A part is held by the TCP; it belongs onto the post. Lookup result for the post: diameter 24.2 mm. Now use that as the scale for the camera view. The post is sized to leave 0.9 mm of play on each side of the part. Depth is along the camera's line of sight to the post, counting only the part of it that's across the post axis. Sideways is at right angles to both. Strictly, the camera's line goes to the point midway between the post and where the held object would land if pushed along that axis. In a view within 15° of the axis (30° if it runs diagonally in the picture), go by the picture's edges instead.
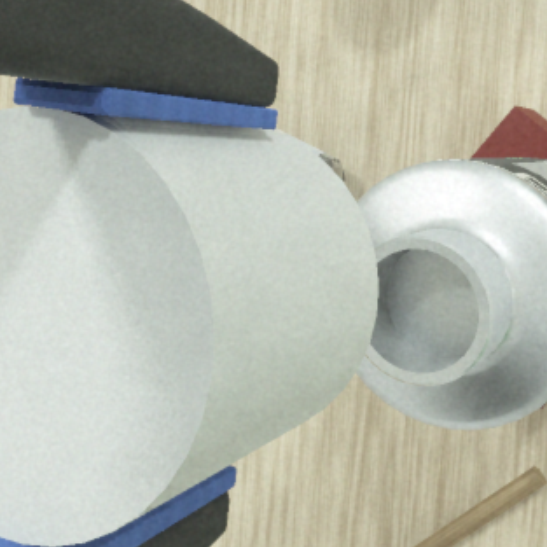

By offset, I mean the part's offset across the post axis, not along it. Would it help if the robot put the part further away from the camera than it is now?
Yes

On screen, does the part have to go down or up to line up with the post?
Down
